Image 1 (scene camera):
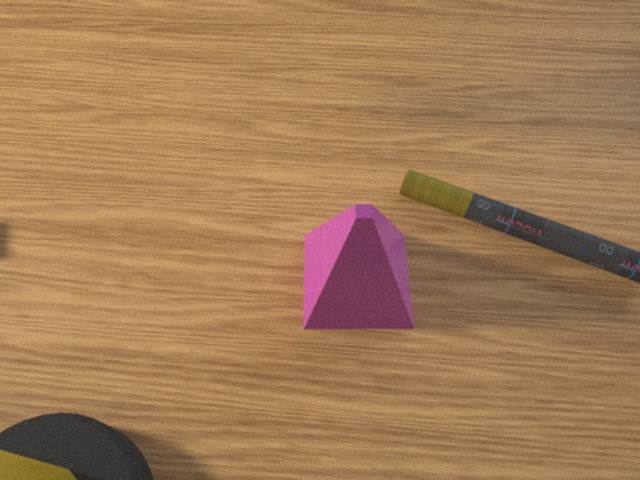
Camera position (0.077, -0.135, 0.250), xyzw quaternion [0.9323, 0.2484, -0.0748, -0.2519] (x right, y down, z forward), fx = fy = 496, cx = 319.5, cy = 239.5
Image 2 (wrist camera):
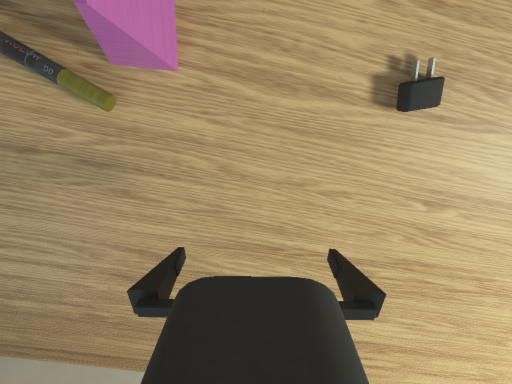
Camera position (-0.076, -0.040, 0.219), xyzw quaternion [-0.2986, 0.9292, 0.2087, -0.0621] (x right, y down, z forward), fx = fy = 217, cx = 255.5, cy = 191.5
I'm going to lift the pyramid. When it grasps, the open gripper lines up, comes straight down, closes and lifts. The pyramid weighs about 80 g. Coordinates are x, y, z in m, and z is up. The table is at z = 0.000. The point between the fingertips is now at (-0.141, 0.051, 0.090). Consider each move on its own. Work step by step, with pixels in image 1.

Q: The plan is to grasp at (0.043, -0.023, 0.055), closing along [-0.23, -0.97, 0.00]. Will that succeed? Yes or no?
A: Open fingertips: (301, 322) and (454, 171)
Their height above the table: 0.055 m
Way in: clear.
The fingers overlap it by 0.010 m from their tips.
They meet a corner or a slope.
That's too steep for friction to hold.
Answer: No

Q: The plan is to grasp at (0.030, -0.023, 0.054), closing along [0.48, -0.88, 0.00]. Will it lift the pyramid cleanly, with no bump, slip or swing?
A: Open fingertips: (362, 341) and (358, 140)
Their height above the table: 0.054 m
Way in: clear.
The fingers overlap it by 0.014 m from their tips.
Width at the pads: 0.017 m
Once gripped, the pads press on it about 20° from head-on.
Weight: about 80 g
Center of mass: (358, 263), 0.001 m horizontally from the middle of where it's gripped
The pads can hold that.
Answer: Yes

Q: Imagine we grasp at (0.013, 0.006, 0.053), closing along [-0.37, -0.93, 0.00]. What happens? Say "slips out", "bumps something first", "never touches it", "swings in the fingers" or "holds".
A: Open fingertips: (268, 231) and (434, 123)
Their height above the table: 0.053 m
Way in: clear.
Between the pads: nothing. They close 0.008 m to the side of it.
Answer: never touches it

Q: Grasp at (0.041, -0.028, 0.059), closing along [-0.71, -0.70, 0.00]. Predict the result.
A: Open fingertips: (257, 269) and (489, 215)
Their height above the table: 0.059 m
Way in: clear.
The fingers overlap it by 0.006 m from their tips.
They meet a corner or a slope.
That's too steep for friction to hold.
Answer: It slips out as the fingers close.

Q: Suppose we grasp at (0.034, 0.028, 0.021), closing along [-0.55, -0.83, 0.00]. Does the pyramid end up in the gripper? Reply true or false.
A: Open fingertips: (319, 233) and (484, 162)
Their height above the table: 0.021 m
Way in: a finger hits the pyramid at (323, 233).
Answer: false
